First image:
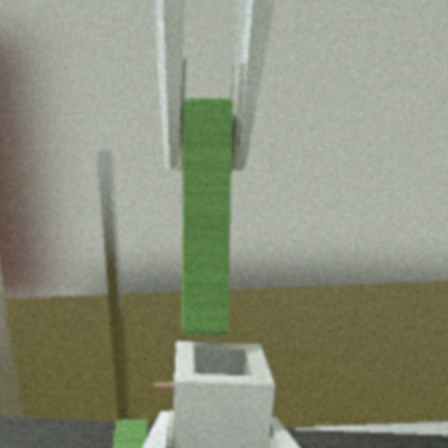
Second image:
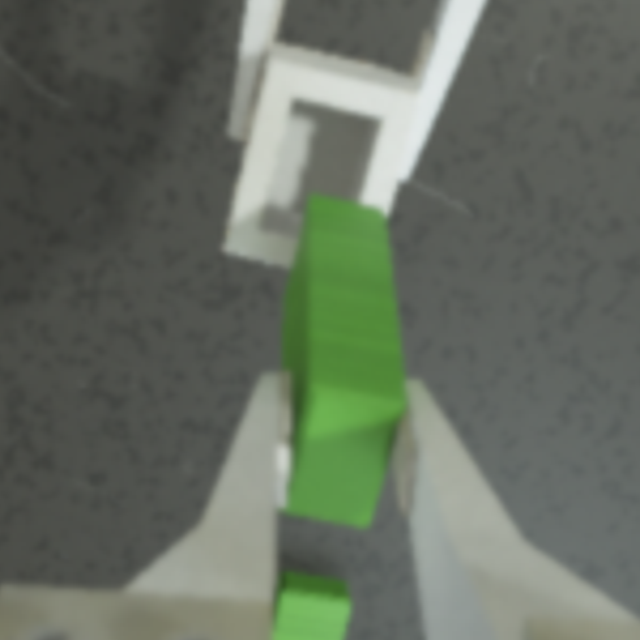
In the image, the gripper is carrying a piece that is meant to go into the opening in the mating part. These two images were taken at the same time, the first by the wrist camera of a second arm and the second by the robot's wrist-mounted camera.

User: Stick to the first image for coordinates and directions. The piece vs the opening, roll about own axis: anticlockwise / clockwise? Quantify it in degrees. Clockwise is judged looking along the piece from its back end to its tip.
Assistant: 2° anticlockwise

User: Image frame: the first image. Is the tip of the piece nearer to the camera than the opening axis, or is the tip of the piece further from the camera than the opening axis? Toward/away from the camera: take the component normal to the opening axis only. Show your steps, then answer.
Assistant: The first image: tip at (203, 331), opening at (221, 360)
The second image: tip at (332, 252), opening at (319, 175)
Let g be the gap along the axis, d the offset away from the first image's camera, and s the offset to the right in the first image
s ≈ -5.1 mm
In the first image it looks 7.3 mm out along the axis: 0.95 g + 0.32 d + 0.01 s = 7.3
In the second image it looks 11.6 mm out along the axis: 0.21 g + 0.91 d - 0.37 s = 11.6
Solving: g = 4.5 mm, d = 9.6 mm
=> further

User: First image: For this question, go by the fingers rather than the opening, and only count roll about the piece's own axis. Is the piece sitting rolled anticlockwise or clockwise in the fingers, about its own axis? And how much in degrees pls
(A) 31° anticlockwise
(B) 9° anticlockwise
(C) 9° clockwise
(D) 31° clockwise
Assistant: C

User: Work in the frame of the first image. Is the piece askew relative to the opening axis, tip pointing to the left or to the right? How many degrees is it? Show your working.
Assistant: Tip at (203, 331)
50 mm back along its center line: (205, 127)
If it were straight, that would be at (215, 123)
The difference has a component of 10.1 px to the left
At about 4.19 px/mm, that's 10.1 / 4.19 = 2.4 mm
Its back end leans asin(2.4 / 50) = 3° that way, so its tip points to the right
=> 3° right

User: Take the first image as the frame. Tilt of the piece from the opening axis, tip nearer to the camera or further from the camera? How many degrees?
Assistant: 10° nearer

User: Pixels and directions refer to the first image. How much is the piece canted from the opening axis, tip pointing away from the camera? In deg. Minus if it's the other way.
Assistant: -10
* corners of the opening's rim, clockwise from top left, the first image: (194, 346), (245, 348), (252, 375), (194, 373)
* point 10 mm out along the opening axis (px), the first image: (224, 321)
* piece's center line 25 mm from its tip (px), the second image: (335, 335)
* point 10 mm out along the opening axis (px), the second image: (320, 190)
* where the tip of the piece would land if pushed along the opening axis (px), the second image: (331, 245)
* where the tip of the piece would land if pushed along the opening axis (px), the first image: (202, 347)

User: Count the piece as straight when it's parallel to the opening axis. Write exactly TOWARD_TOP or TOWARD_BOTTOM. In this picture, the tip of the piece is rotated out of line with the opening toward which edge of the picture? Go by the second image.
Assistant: TOWARD_TOP

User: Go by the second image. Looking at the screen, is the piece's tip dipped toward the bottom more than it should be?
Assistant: No
